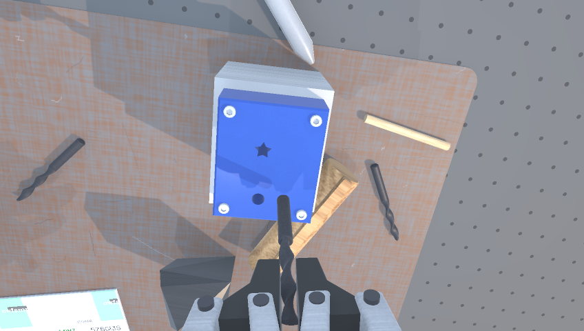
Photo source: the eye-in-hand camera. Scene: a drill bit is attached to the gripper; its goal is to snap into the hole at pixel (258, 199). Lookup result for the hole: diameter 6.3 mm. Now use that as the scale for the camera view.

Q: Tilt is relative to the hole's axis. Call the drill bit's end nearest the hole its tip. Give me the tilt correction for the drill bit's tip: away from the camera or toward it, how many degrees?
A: Away from the camera, 6°
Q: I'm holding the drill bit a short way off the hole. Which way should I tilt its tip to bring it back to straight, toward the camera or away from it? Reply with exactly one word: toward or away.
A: away
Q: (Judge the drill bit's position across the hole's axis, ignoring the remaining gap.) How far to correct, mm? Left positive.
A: 12.0 mm
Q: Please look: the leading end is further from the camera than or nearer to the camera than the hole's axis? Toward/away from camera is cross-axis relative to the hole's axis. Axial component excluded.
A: nearer
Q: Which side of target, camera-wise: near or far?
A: Near.
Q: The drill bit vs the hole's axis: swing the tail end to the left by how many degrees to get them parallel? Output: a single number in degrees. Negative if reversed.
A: 0
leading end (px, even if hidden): (283, 199)
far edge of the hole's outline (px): (258, 204)
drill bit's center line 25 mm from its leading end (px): (285, 233)
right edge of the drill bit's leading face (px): (288, 199)
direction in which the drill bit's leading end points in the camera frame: [-0.05, -0.48, 0.88]
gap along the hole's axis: 7.4 mm
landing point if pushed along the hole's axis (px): (282, 191)
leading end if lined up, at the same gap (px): (257, 206)
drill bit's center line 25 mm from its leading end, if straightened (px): (284, 228)
